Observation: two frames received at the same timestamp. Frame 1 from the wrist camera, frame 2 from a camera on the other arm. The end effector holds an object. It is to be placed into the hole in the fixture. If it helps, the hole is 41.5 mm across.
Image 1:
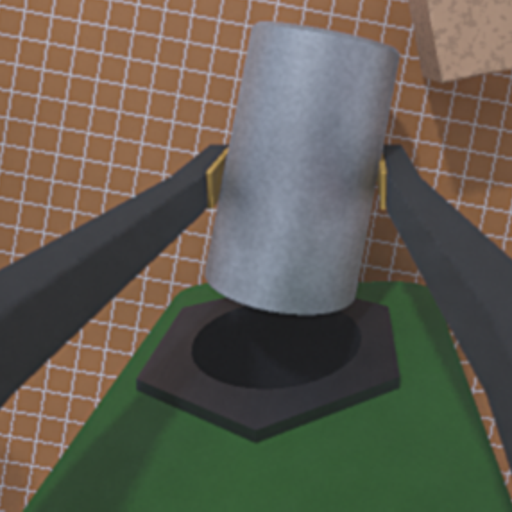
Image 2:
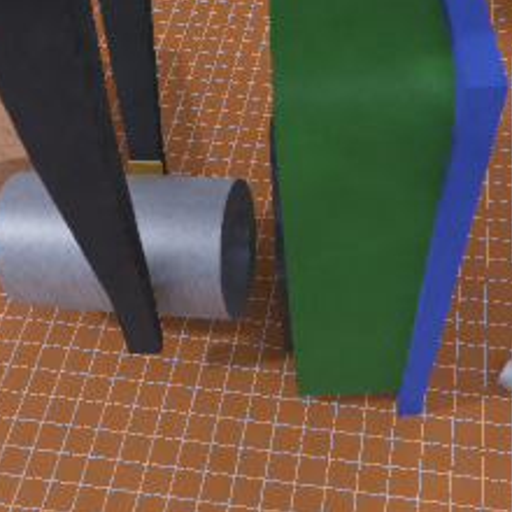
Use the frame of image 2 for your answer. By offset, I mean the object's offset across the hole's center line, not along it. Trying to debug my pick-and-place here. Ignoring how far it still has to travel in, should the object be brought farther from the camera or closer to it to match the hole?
Closer
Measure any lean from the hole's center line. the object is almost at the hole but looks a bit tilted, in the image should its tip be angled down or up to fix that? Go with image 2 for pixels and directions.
its tip should be angled up.
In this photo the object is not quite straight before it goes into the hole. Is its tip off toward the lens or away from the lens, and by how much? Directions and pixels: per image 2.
Toward the lens, 10°
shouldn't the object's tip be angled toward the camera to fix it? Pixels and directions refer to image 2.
no
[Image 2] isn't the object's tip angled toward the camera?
yes
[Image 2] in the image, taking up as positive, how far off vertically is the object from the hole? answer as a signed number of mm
-5.0 mm
